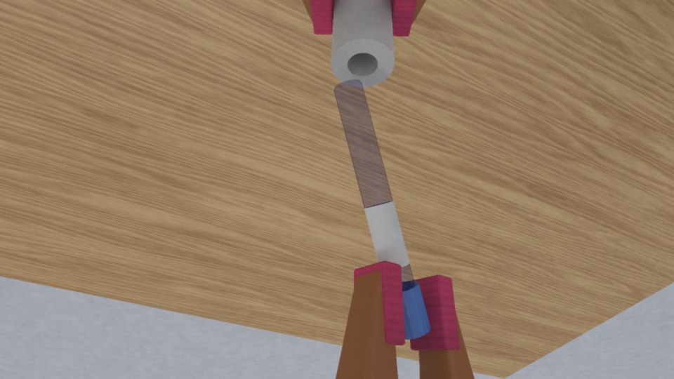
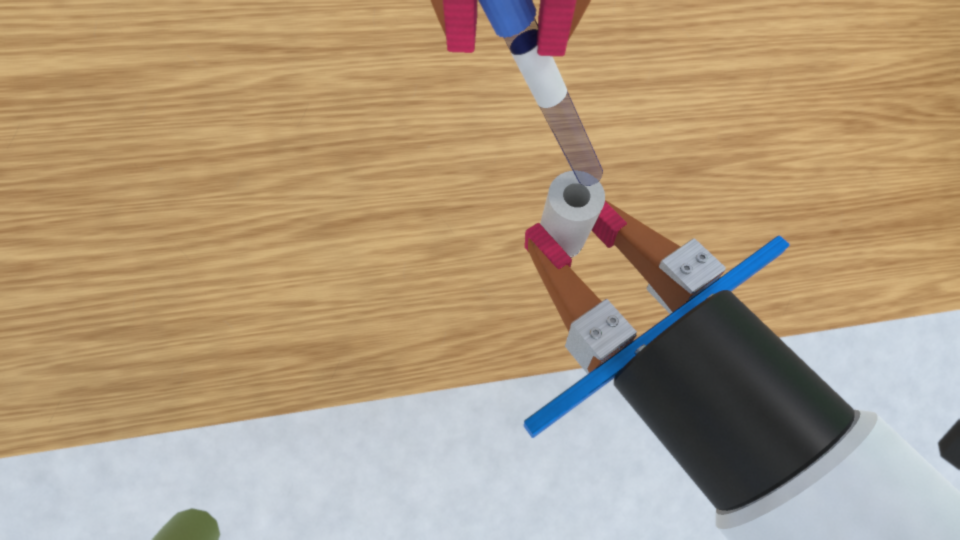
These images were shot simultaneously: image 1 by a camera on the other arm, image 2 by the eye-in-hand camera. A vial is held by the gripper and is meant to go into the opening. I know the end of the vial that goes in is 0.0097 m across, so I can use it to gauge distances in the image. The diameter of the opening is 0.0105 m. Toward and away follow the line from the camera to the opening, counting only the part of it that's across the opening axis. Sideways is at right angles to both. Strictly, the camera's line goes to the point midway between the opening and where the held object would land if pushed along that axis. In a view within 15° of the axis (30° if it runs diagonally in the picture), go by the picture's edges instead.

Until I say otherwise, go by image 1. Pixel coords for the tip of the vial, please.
(347, 84)

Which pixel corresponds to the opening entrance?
(362, 64)

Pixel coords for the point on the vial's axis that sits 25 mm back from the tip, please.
(366, 157)

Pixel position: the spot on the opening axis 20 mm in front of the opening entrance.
(362, 111)

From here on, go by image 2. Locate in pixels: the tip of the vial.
(590, 176)

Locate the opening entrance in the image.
(576, 195)

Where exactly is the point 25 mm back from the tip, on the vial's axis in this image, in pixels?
(568, 130)

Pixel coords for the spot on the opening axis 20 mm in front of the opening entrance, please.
(586, 168)

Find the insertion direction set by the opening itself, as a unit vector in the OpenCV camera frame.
[0.01, 0.34, 0.94]

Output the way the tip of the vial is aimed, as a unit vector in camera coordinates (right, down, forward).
[0.47, 0.47, 0.75]

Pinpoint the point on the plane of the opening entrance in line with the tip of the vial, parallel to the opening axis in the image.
(586, 187)

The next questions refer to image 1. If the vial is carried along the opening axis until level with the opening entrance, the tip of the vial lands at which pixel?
(347, 66)

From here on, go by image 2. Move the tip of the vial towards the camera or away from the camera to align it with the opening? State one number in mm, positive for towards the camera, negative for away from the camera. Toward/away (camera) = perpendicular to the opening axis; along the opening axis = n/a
4.6

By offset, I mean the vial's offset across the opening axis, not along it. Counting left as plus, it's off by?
-2.3 mm

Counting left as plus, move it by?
2.3 mm

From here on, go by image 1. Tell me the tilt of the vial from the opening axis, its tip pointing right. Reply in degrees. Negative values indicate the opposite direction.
-15
